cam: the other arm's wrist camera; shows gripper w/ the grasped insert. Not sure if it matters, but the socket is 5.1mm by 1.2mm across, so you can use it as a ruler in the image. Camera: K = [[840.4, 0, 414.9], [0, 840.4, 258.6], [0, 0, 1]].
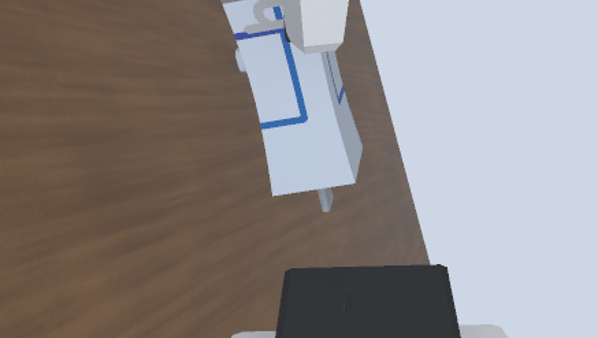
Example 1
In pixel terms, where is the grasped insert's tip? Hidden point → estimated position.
(328, 204)
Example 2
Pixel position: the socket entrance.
(347, 300)
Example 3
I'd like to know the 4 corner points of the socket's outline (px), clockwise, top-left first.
(343, 291), (351, 291), (351, 309), (343, 310)
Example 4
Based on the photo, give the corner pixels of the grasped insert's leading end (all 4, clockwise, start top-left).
(326, 197), (333, 196), (329, 211), (322, 213)
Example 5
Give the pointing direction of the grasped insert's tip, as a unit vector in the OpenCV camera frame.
[0.17, 0.87, 0.47]
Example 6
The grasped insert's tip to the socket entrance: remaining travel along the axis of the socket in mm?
15.4 mm
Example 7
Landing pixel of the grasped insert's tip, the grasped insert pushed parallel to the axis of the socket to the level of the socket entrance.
(333, 304)
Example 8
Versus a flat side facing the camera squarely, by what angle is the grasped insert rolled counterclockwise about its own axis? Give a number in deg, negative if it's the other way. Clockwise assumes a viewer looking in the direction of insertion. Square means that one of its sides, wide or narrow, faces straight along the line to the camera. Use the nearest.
-12
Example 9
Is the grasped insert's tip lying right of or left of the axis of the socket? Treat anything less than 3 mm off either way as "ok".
ok
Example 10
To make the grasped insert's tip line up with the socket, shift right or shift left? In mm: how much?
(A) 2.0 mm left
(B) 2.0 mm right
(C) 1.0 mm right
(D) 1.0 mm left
B
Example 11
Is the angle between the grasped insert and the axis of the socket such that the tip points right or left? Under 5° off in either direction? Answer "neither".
Right
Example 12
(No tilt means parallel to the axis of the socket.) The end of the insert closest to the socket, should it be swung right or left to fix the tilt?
It should be swung left.
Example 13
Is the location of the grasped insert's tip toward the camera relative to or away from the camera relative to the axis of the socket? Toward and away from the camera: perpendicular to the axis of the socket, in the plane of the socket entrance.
Toward
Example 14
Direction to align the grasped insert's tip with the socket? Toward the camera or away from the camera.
Away
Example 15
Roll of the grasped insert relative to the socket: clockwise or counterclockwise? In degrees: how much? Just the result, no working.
Clockwise, 5°
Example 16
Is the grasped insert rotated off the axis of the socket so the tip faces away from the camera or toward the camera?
Toward
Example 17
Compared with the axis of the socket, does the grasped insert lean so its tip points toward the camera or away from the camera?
Toward
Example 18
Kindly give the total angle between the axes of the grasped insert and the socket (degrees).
10°
